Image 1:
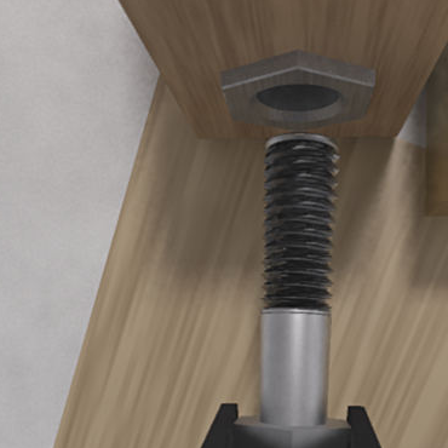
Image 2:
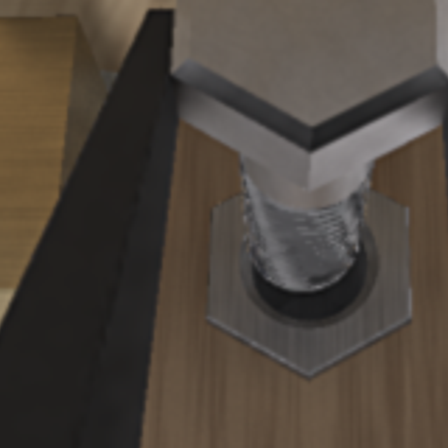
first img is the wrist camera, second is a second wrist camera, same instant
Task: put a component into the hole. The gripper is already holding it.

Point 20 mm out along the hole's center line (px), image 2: (306, 217)
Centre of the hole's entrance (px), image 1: (298, 104)
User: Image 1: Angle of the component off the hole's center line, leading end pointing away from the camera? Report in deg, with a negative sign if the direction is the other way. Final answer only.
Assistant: 4
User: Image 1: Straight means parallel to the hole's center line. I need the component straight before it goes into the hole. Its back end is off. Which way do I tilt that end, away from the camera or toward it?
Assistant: Away from the camera.
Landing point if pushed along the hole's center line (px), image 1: (301, 105)
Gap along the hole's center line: 9 mm
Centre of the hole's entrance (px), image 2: (308, 260)
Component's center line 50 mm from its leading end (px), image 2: (308, 124)
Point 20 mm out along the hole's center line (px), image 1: (298, 189)
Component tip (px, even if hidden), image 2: (302, 238)
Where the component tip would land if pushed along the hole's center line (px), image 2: (303, 257)
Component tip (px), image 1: (302, 145)
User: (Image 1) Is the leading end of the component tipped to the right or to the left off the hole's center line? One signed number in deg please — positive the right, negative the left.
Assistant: 2
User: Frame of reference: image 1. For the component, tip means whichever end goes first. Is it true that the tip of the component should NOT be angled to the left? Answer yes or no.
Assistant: no
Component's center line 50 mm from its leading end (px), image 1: (295, 341)
